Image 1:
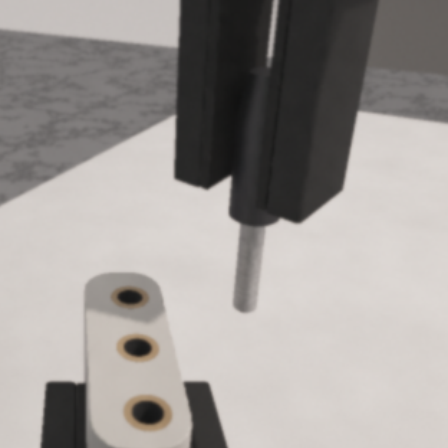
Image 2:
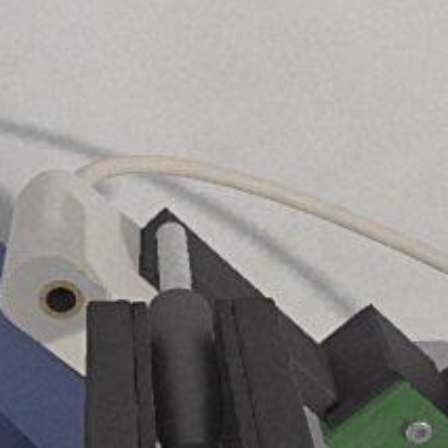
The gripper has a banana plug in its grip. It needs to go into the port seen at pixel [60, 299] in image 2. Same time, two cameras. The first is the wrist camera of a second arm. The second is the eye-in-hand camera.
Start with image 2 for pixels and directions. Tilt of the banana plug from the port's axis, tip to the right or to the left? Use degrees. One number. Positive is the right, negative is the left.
1
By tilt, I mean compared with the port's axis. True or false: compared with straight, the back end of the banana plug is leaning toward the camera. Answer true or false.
false
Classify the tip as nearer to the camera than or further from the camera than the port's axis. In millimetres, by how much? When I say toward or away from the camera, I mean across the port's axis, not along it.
nearer, 11.1 mm
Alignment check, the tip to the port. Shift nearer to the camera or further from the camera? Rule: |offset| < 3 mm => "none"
further
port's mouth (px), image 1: (129, 297)
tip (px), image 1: (244, 308)
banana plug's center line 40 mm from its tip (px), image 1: (268, 75)
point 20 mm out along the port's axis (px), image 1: (134, 193)
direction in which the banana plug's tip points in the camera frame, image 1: [0.03, 0.89, 0.45]
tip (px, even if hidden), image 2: (170, 232)
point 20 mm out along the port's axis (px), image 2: (53, 397)
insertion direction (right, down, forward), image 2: [0.01, -0.33, 0.94]
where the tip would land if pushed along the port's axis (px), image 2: (170, 231)
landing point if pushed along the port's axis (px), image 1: (244, 309)
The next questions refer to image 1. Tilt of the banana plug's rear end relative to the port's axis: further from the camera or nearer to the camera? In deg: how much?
nearer, 1 deg
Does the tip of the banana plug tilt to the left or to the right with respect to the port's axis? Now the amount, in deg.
right, 2 deg
